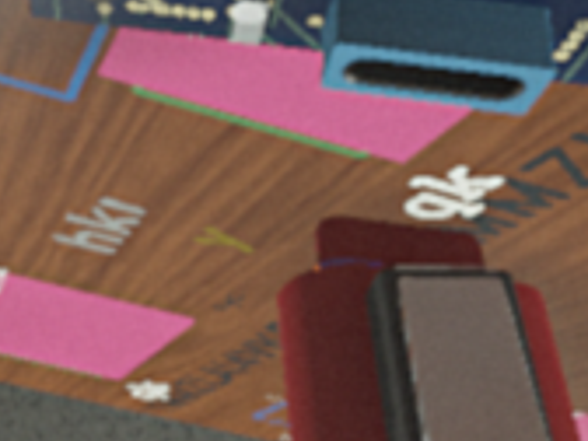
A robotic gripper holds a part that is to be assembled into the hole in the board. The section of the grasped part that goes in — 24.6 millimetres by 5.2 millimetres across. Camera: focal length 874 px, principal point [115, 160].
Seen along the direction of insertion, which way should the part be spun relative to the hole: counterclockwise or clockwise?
It should be spun counterclockwise.
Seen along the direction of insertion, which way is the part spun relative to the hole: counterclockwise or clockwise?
It's spun clockwise.
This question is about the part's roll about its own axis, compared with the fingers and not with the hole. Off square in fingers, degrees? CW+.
+12.5°
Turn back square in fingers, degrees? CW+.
-12.5°
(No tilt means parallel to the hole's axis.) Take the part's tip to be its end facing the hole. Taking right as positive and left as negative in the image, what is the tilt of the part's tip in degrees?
-8.4°
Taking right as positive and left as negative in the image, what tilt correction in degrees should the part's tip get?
8.4°
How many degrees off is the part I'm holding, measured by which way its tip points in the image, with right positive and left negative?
-8.4°
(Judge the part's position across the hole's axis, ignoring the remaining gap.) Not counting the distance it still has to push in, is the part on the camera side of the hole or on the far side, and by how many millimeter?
On the far side, 2.8 mm.
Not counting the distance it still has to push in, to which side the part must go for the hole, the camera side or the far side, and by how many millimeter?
To the camera side, 2.8 mm.
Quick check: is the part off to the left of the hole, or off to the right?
It's off to the left.
